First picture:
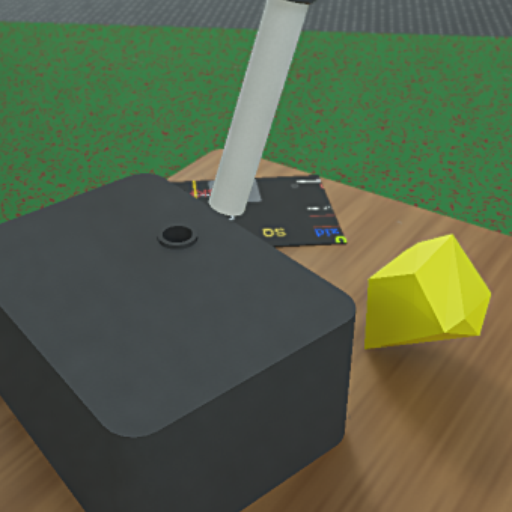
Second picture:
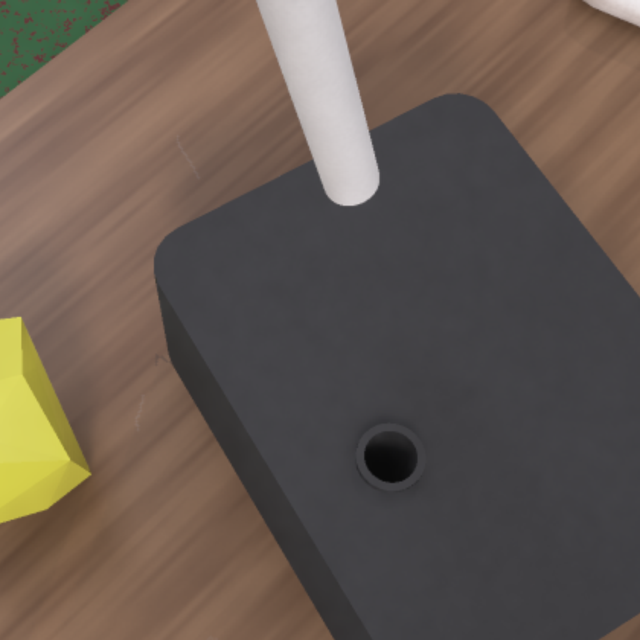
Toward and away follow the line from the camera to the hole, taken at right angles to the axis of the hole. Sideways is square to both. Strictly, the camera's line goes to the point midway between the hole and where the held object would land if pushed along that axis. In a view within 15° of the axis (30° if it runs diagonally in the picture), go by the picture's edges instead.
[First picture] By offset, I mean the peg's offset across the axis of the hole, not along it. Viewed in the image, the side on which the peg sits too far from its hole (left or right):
Right
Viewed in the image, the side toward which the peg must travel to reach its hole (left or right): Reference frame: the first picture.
Left
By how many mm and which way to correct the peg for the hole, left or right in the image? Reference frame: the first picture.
13 mm left
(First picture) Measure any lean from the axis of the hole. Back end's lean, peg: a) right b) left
a
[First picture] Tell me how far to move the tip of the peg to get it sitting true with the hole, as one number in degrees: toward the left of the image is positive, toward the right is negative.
-15.2°
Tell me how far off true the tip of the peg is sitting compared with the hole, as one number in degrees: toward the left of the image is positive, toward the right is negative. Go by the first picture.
15.2°
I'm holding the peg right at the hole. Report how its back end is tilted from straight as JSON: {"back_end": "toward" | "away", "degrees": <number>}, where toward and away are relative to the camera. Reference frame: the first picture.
{"back_end": "away", "degrees": 1.9}
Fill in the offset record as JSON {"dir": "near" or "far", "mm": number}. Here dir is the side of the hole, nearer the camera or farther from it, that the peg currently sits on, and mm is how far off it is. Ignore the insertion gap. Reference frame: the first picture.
{"dir": "near", "mm": 34}
